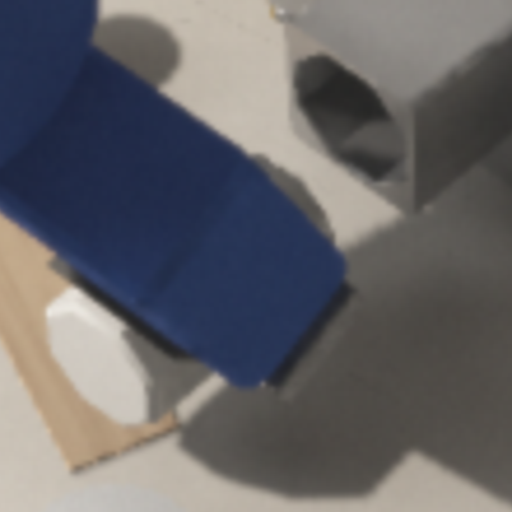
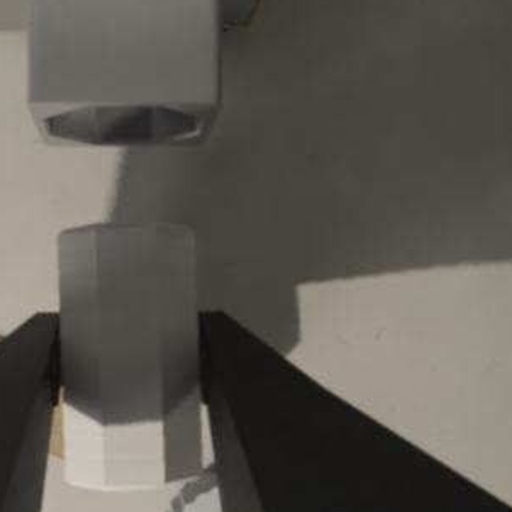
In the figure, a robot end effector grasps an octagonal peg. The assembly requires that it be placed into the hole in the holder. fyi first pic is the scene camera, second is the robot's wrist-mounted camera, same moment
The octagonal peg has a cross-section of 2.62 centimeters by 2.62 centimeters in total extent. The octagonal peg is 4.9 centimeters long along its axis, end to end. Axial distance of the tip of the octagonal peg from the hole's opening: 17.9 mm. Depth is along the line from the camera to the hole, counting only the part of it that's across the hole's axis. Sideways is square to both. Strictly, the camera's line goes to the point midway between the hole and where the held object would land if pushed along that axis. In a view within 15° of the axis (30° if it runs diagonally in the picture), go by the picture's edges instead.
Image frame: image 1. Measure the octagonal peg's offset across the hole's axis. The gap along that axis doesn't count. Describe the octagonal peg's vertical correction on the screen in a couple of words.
Move it up
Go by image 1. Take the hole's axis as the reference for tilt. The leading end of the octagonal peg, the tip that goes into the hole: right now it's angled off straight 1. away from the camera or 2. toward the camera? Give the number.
1
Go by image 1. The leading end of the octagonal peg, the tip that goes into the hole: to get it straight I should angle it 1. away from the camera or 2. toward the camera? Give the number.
2
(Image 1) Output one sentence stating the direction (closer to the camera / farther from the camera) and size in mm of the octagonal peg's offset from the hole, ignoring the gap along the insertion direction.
The octagonal peg is 8 mm farther from the camera.
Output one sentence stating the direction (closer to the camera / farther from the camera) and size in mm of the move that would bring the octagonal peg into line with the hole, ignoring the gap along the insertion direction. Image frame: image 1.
Move it 8 mm closer to the camera.
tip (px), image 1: [285, 212]
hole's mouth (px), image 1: [350, 121]
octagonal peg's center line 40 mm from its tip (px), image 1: [132, 339]
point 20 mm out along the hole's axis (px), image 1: [273, 182]
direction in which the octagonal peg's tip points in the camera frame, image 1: [0.63, -0.55, 0.55]
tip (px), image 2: [125, 231]
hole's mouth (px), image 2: [124, 127]
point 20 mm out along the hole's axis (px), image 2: [124, 237]
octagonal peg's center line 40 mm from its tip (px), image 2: [132, 433]
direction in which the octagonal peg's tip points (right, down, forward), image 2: [-0.04, -1.00, 0.00]
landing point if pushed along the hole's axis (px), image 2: [125, 140]
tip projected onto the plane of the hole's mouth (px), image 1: [352, 157]
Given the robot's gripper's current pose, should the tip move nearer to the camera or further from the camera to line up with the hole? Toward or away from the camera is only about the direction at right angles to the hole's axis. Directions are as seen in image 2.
nearer
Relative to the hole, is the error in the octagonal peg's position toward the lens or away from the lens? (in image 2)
Away from the lens
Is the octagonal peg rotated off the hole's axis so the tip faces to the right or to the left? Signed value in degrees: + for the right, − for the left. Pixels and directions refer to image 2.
-2
